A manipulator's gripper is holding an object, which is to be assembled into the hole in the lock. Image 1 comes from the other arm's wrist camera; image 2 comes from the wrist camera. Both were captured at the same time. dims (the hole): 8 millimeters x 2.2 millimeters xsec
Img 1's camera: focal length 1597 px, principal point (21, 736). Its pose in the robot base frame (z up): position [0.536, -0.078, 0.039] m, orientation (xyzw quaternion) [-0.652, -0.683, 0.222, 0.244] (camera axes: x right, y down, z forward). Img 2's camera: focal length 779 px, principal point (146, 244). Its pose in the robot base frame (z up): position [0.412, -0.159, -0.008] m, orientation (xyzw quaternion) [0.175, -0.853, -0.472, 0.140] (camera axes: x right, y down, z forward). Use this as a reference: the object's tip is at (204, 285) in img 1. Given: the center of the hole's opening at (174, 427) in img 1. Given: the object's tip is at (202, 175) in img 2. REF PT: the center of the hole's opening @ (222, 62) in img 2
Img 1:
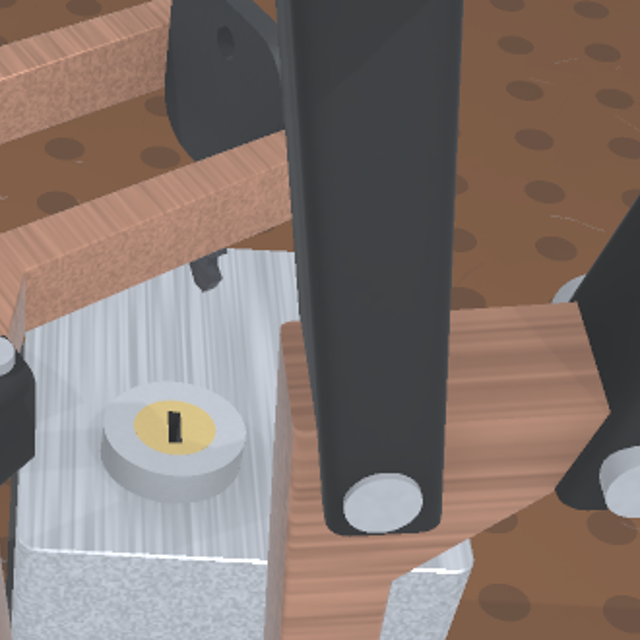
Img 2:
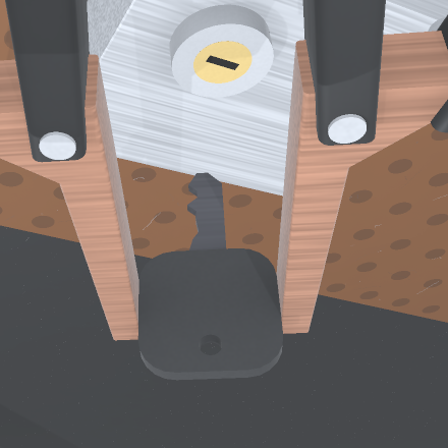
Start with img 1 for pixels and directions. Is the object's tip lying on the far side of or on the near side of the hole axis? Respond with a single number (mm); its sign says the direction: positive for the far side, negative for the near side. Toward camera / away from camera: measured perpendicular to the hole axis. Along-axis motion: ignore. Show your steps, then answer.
Img 1: tip at (204, 285), hole at (174, 427)
Img 2: tip at (202, 175), hole at (222, 62)
Let g be the gap along the axis, d the offset away from img 1's camera, and s the offset to the right in img 1
s ≈ 1.2 mm
In img 1 it looks 20.5 mm out along the axis: 0.77 g + 0.64 d = 20.5
In img 2 it looks -7.8 mm across the axis (right is positive): 0.71 d - 0.7 s = -7.8
Solving: g = 34.8 mm, d = -9.8 mm
Final answer: -9.8
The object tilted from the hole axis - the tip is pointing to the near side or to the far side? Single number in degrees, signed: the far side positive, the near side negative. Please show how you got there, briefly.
Tip at (204, 285)
30 mm back along its center line: (227, 105)
If it were straight, that would be at (234, 91)
The difference has a component of 13.2 px to the near side
At about 4.06 px/mm, that's 13.2 / 4.06 = 3.3 mm
Its rear end leans asin(3.3 / 30) = 6° that way, so its tip points to the far side
Final answer: 6
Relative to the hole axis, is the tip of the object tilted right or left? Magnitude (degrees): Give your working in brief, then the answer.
Tip at (204, 285)
30 mm back along its center line: (227, 105)
If it were straight, that would be at (234, 91)
The difference has a component of 5.7 px left
At about 7.72 px/mm, that's 5.7 / 7.72 = 0.7 mm
Its rear end leans asin(0.7 / 30) = 1° that way, so its tip points right
Final answer: 1° right
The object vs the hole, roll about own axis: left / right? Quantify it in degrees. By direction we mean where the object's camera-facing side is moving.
31° right
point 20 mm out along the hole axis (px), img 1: (189, 328)
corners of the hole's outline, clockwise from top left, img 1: (167, 411), (180, 412), (182, 443), (168, 443)
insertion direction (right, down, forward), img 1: [-0.04, 0.62, 0.78]
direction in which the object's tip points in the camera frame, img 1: [0.00, 0.54, 0.84]
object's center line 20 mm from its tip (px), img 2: (206, 256)
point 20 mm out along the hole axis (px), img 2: (233, 129)
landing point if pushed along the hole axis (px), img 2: (185, 50)
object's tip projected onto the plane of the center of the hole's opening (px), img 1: (175, 467)
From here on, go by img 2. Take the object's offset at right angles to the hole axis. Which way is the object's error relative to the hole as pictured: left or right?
Left
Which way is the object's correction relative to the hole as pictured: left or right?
Right
